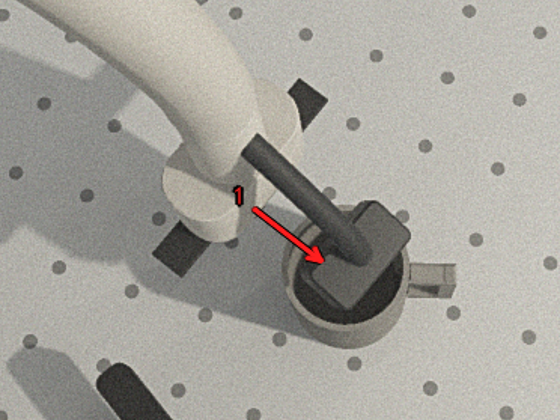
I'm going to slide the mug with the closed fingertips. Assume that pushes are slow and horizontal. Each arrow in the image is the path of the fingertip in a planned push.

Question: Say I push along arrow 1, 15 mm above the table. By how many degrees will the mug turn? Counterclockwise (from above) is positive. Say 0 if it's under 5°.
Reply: 0
